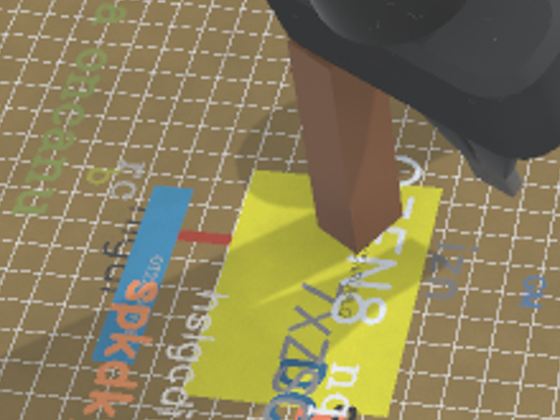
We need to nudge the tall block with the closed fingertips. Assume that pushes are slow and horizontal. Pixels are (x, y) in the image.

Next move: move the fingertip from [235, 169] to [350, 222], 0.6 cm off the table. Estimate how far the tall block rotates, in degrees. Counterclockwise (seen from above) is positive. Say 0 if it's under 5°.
63
